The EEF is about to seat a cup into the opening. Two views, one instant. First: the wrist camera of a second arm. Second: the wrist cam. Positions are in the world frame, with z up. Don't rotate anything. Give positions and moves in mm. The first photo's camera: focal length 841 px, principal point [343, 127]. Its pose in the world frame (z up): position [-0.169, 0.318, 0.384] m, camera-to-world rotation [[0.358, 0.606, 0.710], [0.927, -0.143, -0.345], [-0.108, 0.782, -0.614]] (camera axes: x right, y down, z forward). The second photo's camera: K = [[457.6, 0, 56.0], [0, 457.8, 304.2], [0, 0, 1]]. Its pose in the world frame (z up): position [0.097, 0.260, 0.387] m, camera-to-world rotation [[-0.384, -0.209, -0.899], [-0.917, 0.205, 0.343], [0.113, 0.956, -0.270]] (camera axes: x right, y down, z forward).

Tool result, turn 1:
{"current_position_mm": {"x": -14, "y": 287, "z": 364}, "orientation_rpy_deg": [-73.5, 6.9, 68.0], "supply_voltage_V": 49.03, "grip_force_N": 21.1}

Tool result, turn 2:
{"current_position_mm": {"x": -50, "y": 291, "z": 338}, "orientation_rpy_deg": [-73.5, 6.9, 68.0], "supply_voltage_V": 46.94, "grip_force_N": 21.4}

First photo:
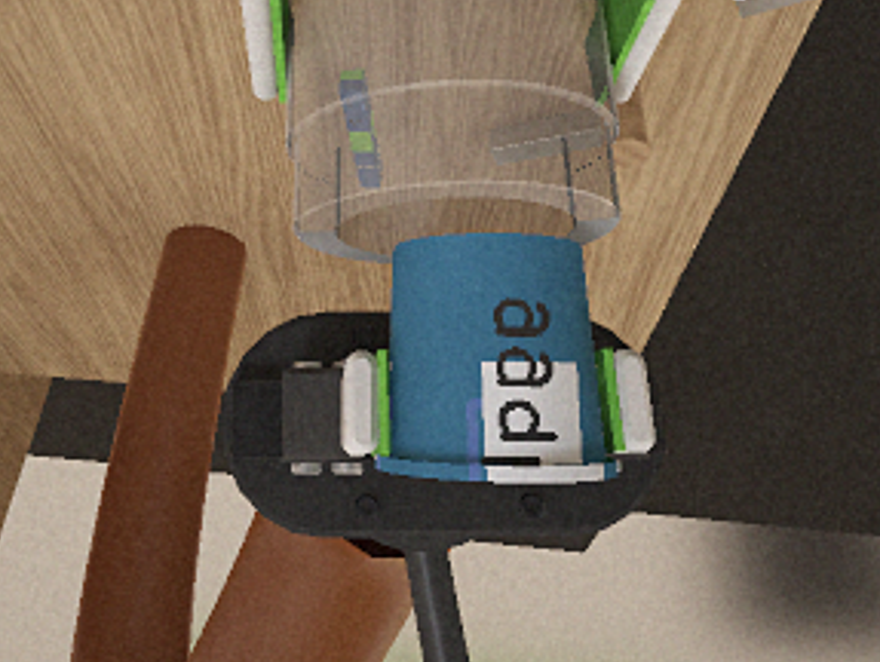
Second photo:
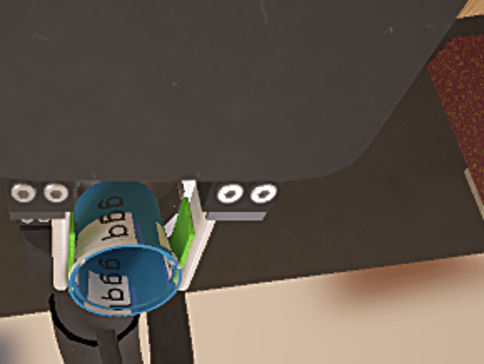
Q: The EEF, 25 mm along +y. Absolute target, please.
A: {"x": -50, "y": 316, "z": 338}
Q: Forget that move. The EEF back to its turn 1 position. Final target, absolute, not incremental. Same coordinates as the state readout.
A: {"x": -14, "y": 287, "z": 364}
